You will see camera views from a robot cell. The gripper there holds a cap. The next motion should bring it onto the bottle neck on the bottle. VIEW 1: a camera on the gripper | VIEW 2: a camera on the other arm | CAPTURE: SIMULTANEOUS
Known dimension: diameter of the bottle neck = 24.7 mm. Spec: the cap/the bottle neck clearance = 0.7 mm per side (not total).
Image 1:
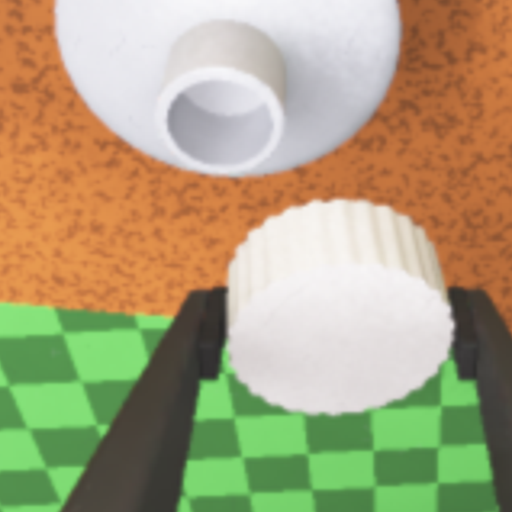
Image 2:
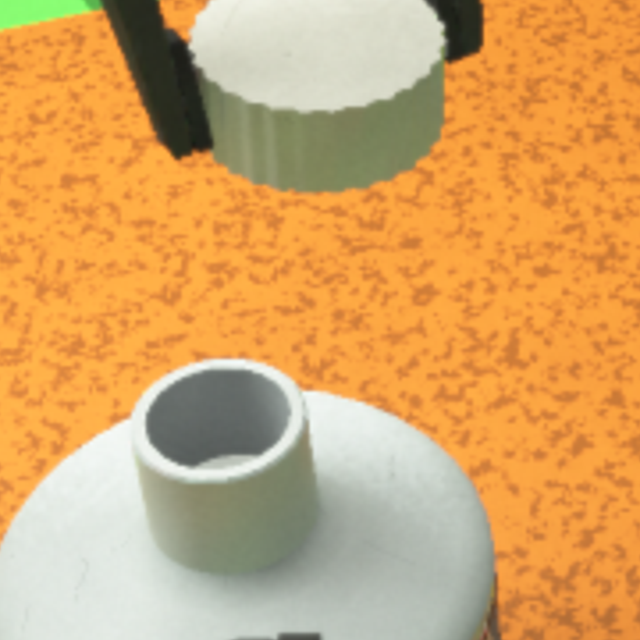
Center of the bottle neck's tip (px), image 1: (220, 124)
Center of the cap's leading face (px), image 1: (333, 280)
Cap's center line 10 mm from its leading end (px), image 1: (340, 330)
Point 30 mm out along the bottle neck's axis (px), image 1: (206, 230)
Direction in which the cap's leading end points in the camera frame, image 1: [-0.09, -0.63, 0.77]
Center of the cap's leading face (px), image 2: (320, 118)
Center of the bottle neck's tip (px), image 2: (218, 417)
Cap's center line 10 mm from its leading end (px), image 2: (318, 53)
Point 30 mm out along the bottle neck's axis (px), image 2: (190, 253)
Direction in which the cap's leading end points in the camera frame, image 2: [-0.04, 0.74, 0.67]
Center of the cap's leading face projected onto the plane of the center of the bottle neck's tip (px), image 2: (348, 362)
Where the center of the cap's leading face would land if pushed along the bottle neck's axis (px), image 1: (327, 116)
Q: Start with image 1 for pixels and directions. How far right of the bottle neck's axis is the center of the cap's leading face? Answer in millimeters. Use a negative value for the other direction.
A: 20.3
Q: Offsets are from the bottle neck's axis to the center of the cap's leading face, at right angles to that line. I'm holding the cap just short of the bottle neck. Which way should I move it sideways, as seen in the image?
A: Left.
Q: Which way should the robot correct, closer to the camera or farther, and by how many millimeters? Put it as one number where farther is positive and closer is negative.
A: +3.0 mm
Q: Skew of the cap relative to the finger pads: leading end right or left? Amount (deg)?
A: Left, 5 degrees
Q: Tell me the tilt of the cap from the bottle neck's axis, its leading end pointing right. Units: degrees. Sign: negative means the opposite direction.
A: -3
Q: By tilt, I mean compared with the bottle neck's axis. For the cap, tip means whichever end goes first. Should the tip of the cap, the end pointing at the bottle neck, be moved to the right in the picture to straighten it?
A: Yes
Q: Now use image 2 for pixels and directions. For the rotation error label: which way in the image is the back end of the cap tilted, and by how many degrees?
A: Right, 3°
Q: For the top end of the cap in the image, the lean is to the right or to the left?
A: right
